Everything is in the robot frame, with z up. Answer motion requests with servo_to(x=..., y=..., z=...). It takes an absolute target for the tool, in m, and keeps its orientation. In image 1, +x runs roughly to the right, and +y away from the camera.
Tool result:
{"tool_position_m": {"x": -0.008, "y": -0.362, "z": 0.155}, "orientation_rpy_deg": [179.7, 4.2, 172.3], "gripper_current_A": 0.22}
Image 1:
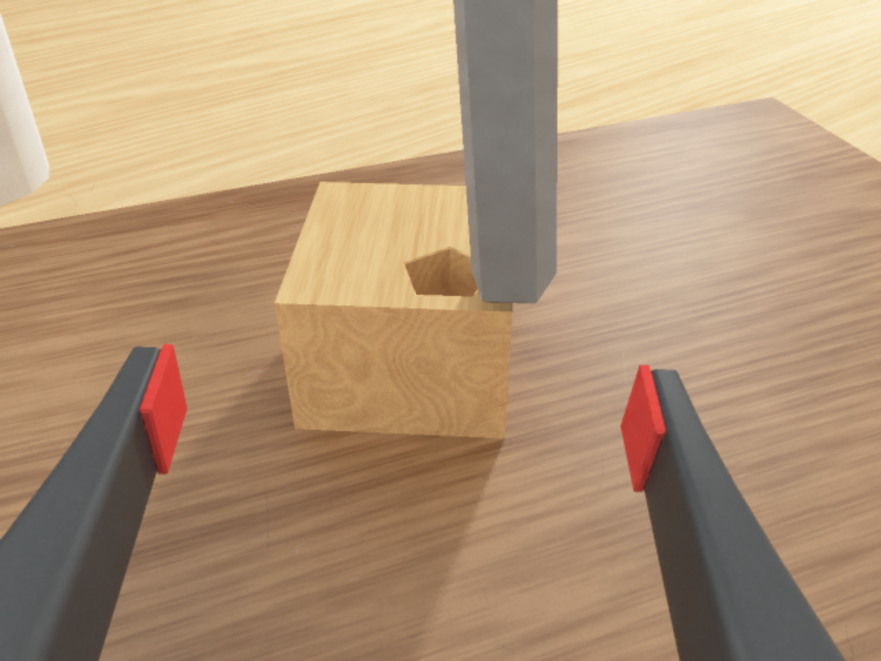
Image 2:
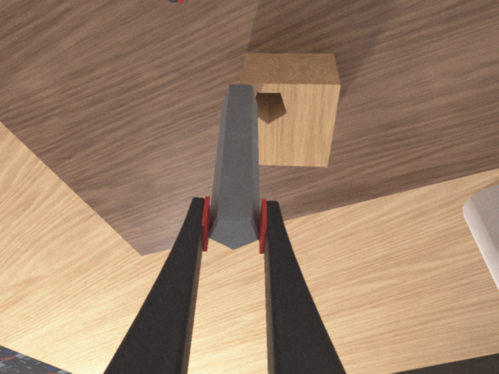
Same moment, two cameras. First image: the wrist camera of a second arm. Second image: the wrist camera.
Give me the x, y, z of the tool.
{"x": -0.008, "y": -0.362, "z": 0.155}
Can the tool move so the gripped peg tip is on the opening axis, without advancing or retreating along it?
servo_to(x=-0.026, y=-0.352, z=0.155)
